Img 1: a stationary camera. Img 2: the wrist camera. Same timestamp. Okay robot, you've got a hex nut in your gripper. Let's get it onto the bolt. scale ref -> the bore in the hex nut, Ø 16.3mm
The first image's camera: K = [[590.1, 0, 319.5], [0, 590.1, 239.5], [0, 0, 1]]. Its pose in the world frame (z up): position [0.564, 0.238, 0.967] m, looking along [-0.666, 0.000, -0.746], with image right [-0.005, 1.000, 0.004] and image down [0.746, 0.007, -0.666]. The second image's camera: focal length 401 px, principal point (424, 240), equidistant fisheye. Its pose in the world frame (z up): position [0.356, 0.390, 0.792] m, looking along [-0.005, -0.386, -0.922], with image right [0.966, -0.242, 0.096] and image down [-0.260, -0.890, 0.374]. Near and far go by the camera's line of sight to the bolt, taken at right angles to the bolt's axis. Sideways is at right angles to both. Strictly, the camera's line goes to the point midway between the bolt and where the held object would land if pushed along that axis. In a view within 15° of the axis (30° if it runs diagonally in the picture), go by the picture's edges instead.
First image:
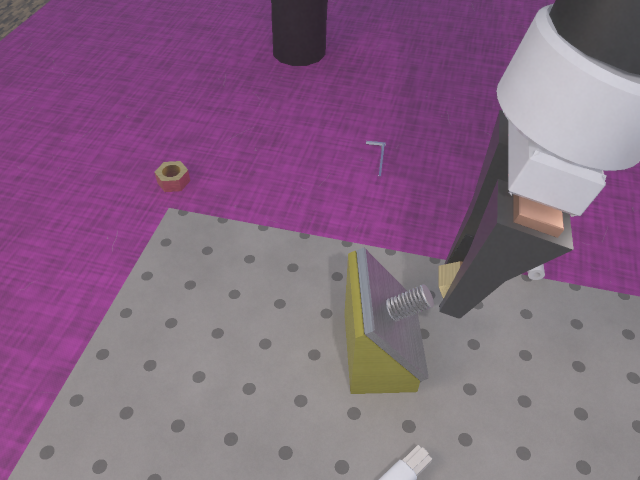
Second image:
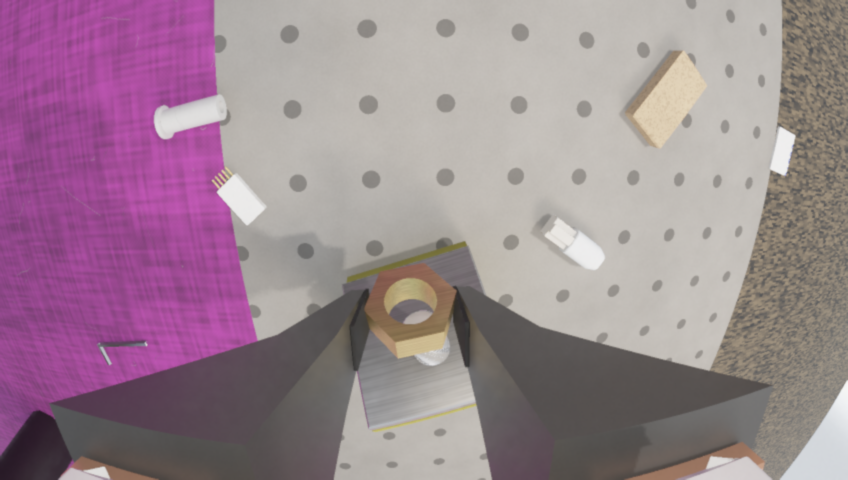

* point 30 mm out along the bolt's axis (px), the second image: (402, 298)
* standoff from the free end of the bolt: 12.6 mm
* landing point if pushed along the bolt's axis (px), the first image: (427, 294)
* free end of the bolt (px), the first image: (428, 295)
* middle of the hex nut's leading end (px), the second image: (411, 319)
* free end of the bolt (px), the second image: (421, 329)
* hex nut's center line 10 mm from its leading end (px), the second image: (410, 306)
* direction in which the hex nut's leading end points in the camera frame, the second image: [0.01, 0.61, 0.79]
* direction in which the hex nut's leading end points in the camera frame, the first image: [-0.85, 0.21, 0.48]
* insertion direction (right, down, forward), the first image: [-0.82, 0.40, 0.40]
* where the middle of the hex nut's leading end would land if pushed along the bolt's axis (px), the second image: (418, 331)

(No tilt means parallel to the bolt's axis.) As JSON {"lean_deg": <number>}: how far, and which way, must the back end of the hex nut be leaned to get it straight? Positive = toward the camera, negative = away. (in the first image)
{"lean_deg": -4}
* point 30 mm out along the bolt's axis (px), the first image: (473, 277)
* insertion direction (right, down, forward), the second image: [0.18, 0.51, 0.84]
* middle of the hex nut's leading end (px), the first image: (446, 286)

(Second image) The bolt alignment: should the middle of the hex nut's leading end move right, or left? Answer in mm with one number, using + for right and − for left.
1.0
